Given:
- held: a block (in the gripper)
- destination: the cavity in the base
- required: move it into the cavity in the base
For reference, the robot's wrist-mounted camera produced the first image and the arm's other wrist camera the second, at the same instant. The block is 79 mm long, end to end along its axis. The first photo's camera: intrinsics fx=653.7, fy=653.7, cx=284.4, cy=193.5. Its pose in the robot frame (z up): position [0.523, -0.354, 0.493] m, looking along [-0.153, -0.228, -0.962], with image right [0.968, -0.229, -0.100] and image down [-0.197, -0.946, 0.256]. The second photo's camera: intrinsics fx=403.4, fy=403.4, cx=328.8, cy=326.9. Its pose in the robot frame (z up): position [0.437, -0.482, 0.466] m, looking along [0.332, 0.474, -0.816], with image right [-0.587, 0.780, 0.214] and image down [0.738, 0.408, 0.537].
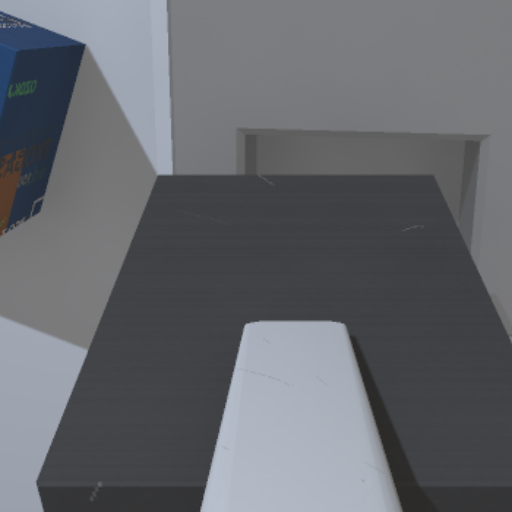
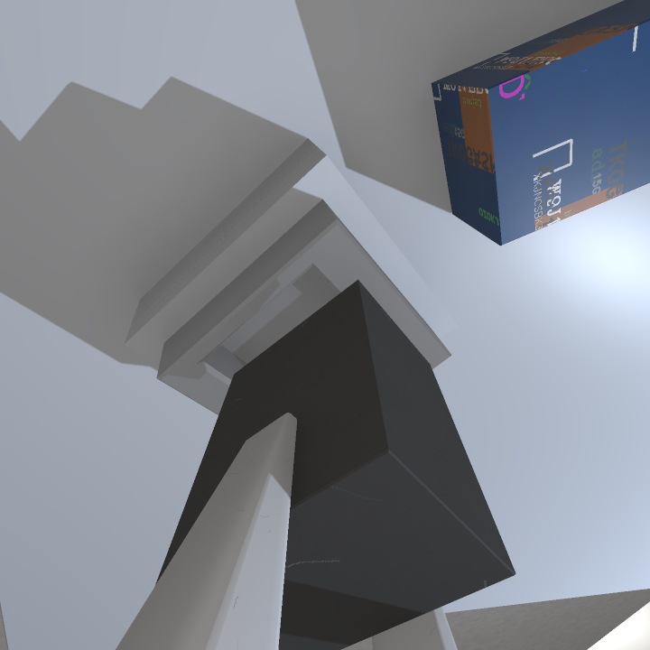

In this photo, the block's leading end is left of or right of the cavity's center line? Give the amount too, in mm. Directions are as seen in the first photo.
14.5 mm left
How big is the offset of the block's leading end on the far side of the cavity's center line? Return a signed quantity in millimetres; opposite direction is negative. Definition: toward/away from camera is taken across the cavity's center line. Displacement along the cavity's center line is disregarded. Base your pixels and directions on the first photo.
1.5
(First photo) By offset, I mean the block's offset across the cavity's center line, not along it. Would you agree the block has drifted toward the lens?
No
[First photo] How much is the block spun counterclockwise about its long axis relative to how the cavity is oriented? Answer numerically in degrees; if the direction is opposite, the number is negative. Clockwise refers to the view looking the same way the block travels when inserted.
0
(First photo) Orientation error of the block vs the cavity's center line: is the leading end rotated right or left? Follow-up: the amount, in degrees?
7° left
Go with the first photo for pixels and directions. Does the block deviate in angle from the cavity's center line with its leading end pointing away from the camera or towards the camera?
towards
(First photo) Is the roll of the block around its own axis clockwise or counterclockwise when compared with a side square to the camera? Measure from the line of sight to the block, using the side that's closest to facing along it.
clockwise
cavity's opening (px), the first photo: (357, 223)
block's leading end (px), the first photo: (295, 259)
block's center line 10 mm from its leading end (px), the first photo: (295, 284)
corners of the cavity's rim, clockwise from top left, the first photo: (243, 135), (482, 142), (467, 308), (244, 296)
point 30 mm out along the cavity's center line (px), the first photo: (358, 262)
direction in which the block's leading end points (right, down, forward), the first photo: [0.00, -0.46, 0.89]
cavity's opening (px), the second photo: (293, 349)
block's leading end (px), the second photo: (331, 368)
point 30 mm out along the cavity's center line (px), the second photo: (304, 394)
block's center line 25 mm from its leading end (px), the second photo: (331, 411)
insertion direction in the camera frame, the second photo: [-0.21, -0.54, 0.82]
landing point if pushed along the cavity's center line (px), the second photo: (317, 328)
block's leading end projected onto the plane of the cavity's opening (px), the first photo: (303, 222)
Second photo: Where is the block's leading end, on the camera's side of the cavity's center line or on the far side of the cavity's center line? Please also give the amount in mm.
7.1 mm to the camera's side
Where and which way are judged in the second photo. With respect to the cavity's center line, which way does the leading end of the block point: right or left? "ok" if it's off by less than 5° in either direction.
right
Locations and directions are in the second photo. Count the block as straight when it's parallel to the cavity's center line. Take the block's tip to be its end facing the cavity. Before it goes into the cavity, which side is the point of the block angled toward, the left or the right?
It's angled toward the right.
